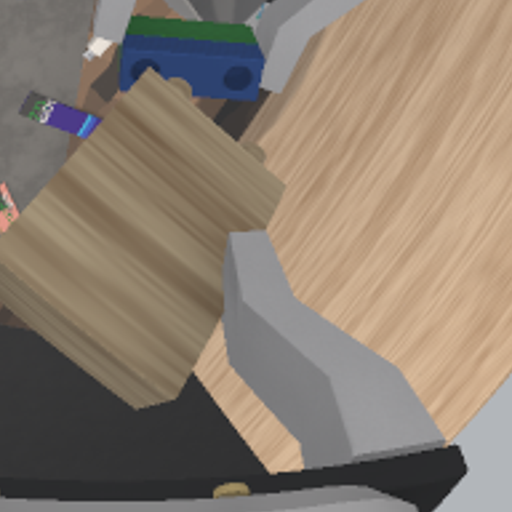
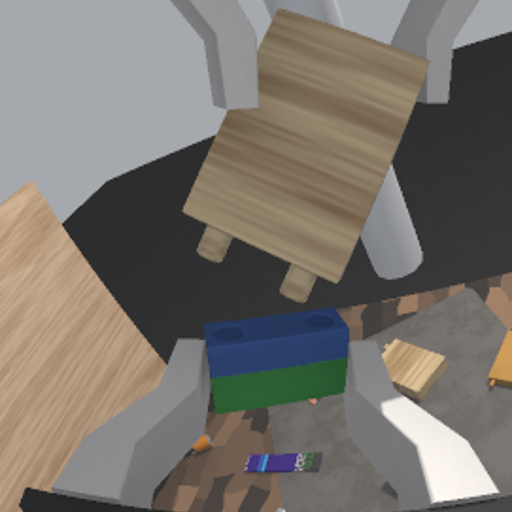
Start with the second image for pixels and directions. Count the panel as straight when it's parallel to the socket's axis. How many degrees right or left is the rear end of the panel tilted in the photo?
27° right.

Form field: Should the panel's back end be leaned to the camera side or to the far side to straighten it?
The back end should be leaned 16° to the camera side.

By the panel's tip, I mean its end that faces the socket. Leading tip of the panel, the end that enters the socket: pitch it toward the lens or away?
Away

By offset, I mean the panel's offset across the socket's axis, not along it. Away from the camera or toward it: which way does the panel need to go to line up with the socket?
toward

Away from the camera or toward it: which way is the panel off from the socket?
away

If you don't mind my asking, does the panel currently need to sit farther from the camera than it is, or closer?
closer

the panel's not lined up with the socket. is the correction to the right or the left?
to the right

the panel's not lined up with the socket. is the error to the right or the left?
to the left
